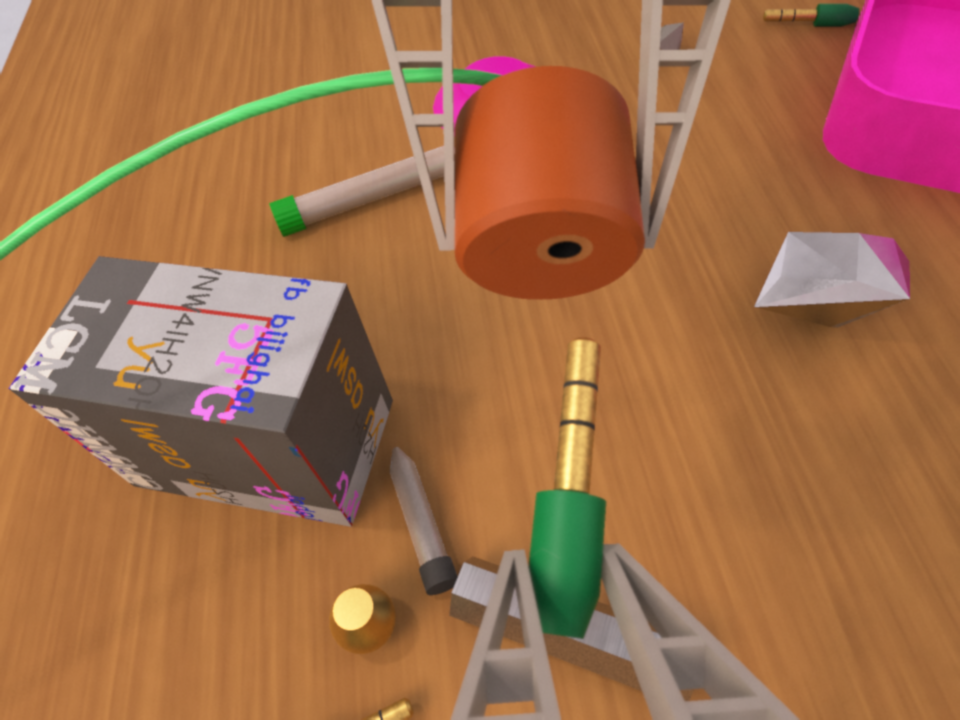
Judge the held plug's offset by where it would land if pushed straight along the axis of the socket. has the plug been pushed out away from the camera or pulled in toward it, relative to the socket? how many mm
pulled in toward the camera, 1.1 mm
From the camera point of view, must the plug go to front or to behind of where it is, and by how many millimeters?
To behind, 1.1 mm
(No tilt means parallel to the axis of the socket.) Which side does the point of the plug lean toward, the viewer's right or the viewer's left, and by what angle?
The viewer's right, 9°
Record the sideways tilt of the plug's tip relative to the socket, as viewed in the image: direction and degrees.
Right, 9°
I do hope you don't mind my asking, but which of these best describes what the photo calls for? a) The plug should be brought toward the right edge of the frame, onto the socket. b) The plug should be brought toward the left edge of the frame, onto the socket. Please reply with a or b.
b
